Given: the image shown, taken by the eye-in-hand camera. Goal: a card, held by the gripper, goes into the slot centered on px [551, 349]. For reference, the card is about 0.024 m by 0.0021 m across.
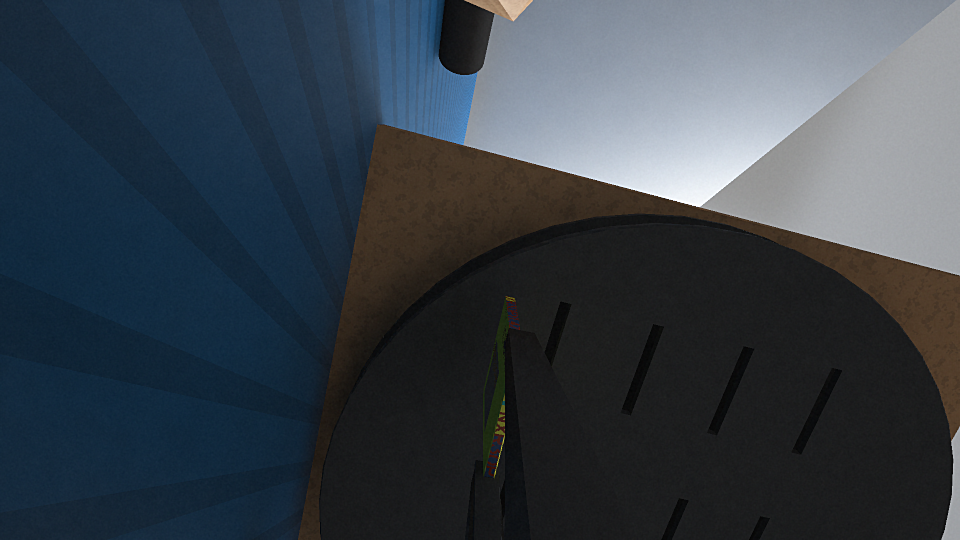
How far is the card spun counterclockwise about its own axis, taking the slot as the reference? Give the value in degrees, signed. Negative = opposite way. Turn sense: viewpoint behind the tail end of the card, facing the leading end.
2

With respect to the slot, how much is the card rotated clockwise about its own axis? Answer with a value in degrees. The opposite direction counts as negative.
-2

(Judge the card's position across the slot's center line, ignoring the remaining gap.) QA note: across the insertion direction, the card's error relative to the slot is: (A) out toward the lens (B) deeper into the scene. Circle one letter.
A
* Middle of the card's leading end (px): (498, 345)
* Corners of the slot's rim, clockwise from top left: (560, 301), (571, 304), (542, 395), (531, 392)
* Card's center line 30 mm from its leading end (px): (502, 414)
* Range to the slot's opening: 13.2 cm
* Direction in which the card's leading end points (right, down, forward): [0.00, -0.29, 0.96]
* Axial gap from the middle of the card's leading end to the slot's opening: 6 mm
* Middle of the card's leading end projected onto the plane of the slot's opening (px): (498, 335)
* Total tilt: 0 degrees
